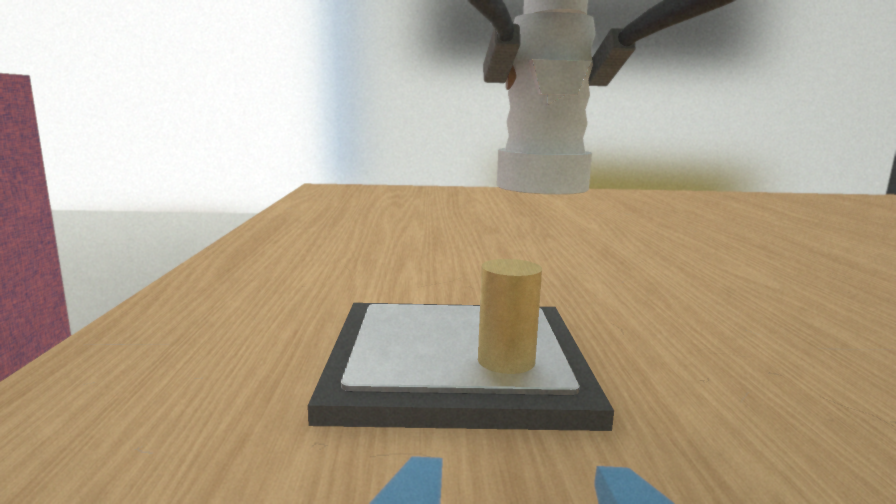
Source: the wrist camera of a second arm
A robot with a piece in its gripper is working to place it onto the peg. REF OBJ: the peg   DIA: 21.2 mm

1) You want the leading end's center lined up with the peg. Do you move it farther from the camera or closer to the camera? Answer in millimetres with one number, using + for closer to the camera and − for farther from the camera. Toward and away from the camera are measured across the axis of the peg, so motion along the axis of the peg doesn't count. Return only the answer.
-6.0
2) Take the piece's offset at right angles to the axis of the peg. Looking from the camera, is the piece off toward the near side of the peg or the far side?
Near side
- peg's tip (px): (511, 266)
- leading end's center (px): (542, 187)
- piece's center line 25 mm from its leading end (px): (547, 108)
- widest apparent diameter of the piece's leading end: 92 px
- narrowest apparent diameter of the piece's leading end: 12 px
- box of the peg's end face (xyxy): [481, 258, 542, 275]
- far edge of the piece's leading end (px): (541, 181)
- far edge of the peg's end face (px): (512, 259)
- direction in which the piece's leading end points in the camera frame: [-0.03, 0.97, 0.25]
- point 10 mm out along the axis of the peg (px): (513, 239)
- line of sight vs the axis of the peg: 74°
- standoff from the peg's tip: 29.3 mm
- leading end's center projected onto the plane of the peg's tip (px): (536, 273)
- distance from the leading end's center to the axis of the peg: 10.4 mm
